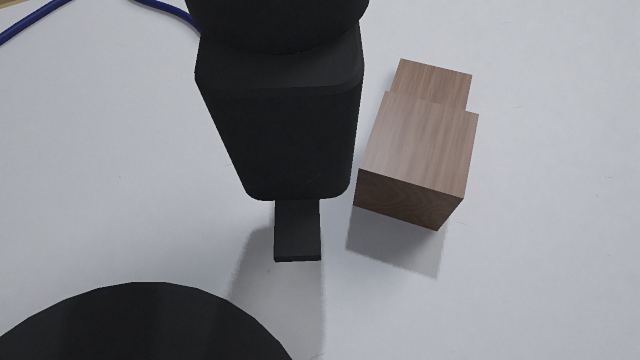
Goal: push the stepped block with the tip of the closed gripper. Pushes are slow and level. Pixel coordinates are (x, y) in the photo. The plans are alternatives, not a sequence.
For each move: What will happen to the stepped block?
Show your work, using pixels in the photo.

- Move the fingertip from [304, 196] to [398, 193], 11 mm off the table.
Center of mass: [415, 148]
Looking along the push, its line passes 25 mm right of the center of mass.
Pushing on the right turns it counterclockwise.
Answer: It slides, and turns counterclockwise by about 25° (seen from above).

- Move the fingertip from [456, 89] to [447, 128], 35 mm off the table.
Center of mass: [415, 148]
Looking along the push, its line passes 13 mm left of the center of mass.
Pushing on the left turns it clockwise.
Answer: It slides, and turns clockwise by about 5° (seen from above).

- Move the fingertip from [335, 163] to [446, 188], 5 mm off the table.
Center of mass: [415, 148]
Looking along the push, its line passes 14 mm right of the center of mass.
Pushing on the right turns it counterclockwise.
Answer: It slides, and turns counterclockwise by about 35° (seen from above).

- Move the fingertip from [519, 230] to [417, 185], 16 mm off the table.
Center of mass: [415, 148]
Looking along the push, its line passes 21 mm left of the center of mass.
Pushing on the left turns it clockwise.
Answer: It slides, and turns clockwise by about 20° (seen from above).

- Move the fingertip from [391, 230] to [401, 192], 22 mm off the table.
Center of mass: [415, 148]
Looking along the push, its line passes 1 mm left of the center of mass.
That leaves almost no lever to turn it.
Answer: It slides along with almost no turn.
